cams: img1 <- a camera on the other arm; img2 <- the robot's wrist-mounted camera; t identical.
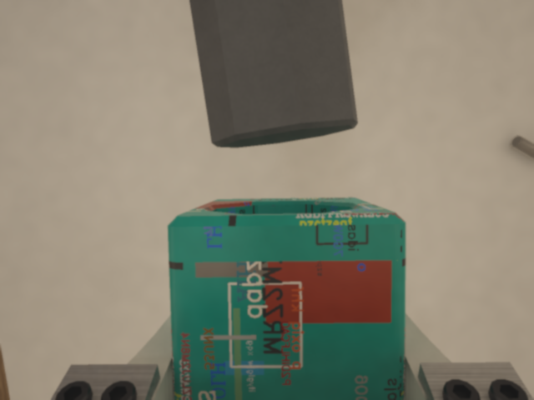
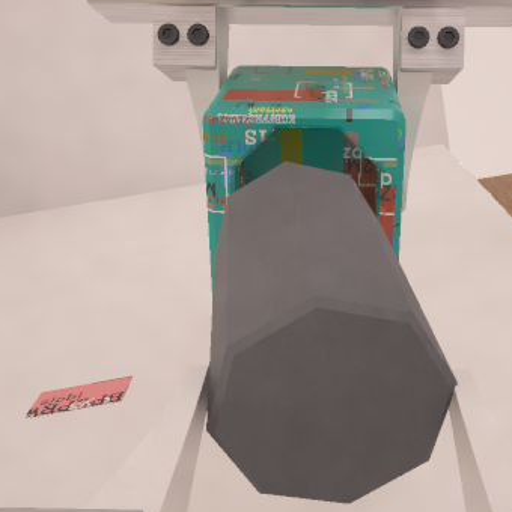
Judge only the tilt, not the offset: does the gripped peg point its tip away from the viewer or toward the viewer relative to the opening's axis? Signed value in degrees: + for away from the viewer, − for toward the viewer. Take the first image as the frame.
0
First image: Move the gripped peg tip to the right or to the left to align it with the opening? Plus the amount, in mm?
1 mm left
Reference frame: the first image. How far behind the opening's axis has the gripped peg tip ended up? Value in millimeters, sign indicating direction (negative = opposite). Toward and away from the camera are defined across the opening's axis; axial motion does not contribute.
3
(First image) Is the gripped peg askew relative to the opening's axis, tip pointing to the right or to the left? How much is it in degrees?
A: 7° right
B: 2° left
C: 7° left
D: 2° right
A
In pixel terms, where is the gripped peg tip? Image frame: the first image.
(287, 137)
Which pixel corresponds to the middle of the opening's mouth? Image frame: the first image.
(282, 206)
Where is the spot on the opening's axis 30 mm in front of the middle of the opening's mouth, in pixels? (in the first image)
(280, 87)
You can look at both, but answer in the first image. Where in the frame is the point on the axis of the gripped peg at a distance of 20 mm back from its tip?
(275, 59)
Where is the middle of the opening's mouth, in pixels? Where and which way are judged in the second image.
(307, 199)
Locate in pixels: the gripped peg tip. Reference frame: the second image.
(298, 238)
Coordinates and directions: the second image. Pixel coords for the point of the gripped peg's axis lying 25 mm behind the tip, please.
(308, 289)
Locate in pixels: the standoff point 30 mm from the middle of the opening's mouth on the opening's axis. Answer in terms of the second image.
(302, 249)
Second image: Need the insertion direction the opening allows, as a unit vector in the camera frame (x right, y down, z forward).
[0.02, -0.38, 0.92]
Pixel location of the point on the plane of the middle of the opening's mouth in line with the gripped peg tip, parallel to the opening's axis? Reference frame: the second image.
(301, 210)
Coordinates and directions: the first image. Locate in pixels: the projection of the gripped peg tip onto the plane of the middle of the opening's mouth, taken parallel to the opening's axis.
(287, 205)
